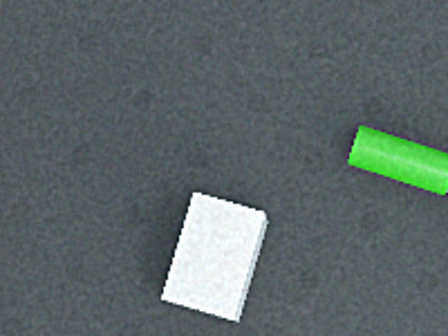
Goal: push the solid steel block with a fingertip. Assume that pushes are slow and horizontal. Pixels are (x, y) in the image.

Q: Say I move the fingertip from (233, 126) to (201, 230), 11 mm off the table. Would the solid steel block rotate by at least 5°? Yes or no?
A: Yes
